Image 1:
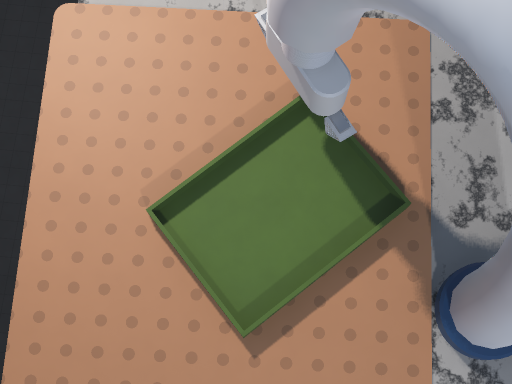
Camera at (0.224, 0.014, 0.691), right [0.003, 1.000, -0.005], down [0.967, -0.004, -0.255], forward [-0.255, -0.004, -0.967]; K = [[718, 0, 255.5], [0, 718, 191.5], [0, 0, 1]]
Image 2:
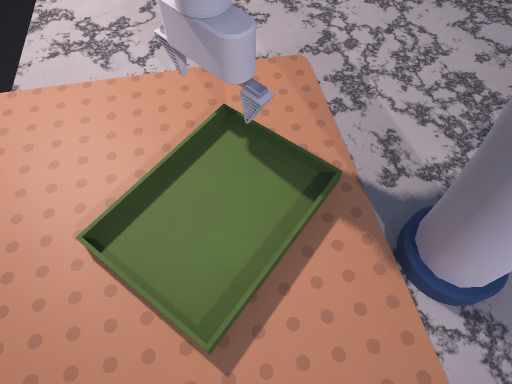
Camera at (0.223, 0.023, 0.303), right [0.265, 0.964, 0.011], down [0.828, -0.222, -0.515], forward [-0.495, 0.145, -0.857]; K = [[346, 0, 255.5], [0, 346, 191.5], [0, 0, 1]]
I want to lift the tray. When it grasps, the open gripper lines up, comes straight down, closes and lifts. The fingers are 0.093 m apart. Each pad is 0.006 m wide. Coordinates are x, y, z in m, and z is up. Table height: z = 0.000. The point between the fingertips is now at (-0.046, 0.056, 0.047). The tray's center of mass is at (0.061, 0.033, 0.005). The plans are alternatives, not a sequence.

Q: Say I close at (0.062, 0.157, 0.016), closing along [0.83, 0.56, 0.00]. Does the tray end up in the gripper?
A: No

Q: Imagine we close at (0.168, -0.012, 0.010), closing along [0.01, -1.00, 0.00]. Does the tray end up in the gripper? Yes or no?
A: No

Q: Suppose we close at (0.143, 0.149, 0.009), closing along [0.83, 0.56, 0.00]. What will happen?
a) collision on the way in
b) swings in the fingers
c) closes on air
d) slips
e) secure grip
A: c

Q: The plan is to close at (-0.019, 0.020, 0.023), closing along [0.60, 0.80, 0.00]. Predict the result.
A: The fingers miss it, and close on air.

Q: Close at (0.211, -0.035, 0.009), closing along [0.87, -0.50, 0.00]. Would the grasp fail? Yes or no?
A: Yes
